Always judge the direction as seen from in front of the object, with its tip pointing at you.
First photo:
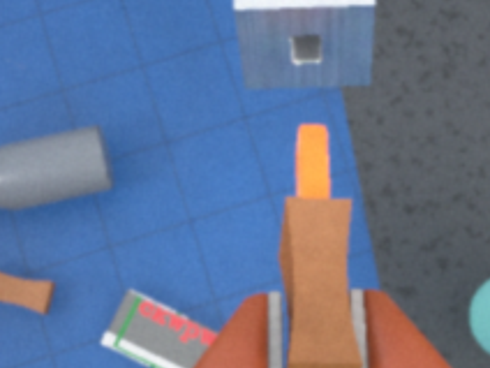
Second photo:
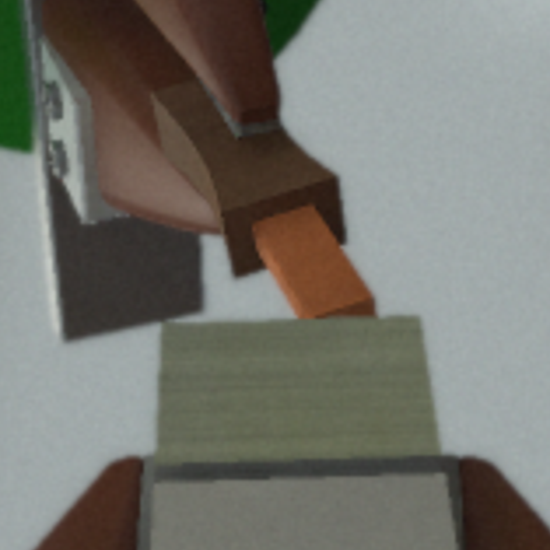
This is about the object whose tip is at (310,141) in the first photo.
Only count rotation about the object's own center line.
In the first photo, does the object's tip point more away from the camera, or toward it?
Away
